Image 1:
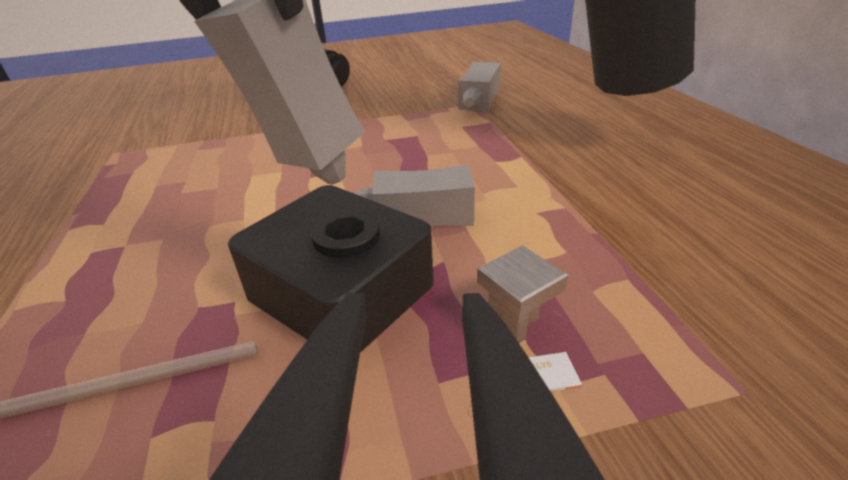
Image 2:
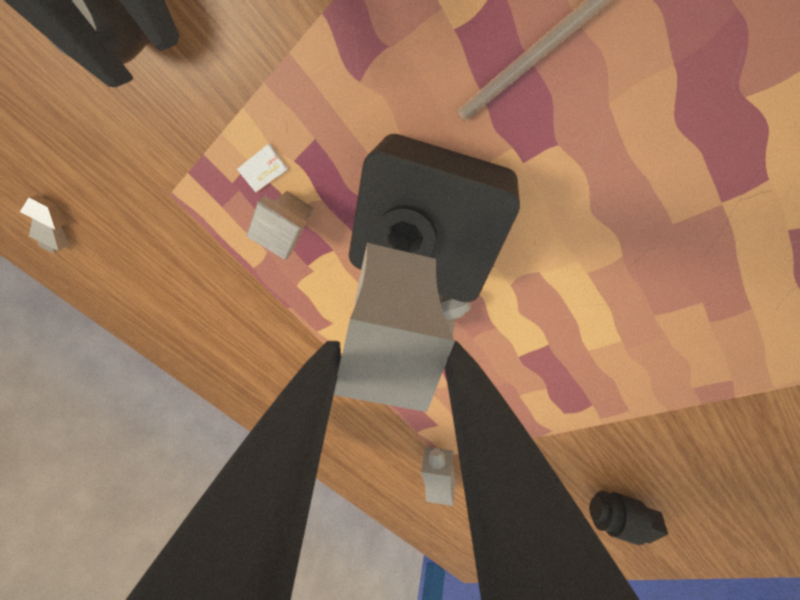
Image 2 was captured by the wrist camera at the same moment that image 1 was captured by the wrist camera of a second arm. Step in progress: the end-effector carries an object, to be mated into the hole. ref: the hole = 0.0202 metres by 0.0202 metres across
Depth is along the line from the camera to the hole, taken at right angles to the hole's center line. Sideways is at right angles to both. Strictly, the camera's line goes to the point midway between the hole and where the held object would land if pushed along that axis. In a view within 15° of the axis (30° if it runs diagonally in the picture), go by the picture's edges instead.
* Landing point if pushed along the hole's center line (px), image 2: (405, 240)
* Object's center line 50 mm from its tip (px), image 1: (288, 84)
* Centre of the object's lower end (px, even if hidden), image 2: (394, 265)
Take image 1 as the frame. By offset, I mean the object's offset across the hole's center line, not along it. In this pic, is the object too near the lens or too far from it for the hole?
Too far
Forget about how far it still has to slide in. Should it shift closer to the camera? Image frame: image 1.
Yes
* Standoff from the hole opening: 2.86 cm
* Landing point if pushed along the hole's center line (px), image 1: (344, 226)
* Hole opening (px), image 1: (344, 227)
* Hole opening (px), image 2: (404, 238)
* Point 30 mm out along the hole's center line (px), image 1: (336, 177)
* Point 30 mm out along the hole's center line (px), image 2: (393, 265)
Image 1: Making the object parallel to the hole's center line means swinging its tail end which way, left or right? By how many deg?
Right, 15.5 degrees
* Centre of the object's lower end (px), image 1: (336, 178)
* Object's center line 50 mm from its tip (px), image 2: (393, 314)
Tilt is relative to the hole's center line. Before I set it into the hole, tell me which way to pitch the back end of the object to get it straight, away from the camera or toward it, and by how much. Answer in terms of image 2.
Away from the camera by 13.1°
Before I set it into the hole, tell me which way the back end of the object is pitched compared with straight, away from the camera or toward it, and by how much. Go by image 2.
Toward the camera by 13.1°
